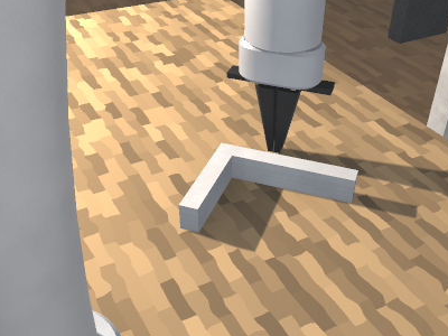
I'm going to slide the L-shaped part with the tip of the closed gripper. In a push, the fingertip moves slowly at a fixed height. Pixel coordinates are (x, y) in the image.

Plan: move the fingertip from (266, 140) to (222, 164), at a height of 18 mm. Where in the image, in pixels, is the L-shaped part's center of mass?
(255, 178)

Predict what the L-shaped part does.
It slides, and turns counterclockwise by about 20° (seen from above).
